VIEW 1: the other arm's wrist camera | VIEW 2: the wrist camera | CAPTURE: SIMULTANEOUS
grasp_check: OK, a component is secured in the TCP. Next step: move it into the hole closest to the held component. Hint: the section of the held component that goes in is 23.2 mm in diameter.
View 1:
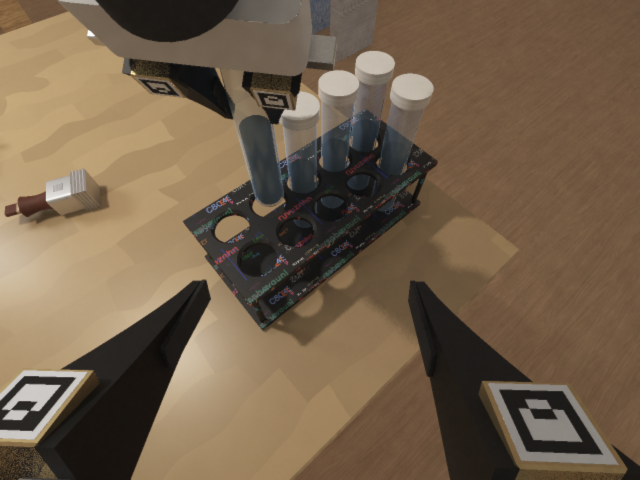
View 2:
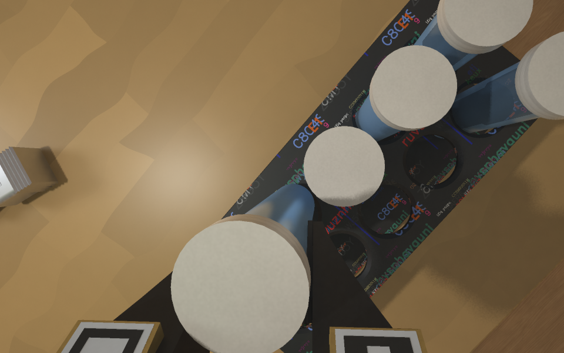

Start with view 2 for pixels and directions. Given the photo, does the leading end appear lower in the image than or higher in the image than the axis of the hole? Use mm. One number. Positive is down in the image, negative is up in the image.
-5.7
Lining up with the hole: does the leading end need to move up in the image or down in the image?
down
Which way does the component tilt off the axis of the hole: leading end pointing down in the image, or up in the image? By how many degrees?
up, 1°
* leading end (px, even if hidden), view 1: (269, 195)
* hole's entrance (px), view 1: (268, 201)
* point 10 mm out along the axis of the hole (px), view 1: (266, 193)
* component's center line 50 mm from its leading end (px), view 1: (260, 151)
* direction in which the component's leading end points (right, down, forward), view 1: [0.00, 0.48, 0.88]
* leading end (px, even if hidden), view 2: (293, 204)
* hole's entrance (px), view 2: (293, 215)
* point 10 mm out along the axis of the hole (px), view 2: (291, 217)
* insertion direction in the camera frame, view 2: [0.10, -0.03, 0.99]
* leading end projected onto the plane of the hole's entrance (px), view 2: (293, 204)
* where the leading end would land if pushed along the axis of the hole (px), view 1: (269, 196)
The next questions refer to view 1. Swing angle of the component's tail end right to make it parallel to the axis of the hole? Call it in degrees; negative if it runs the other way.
1
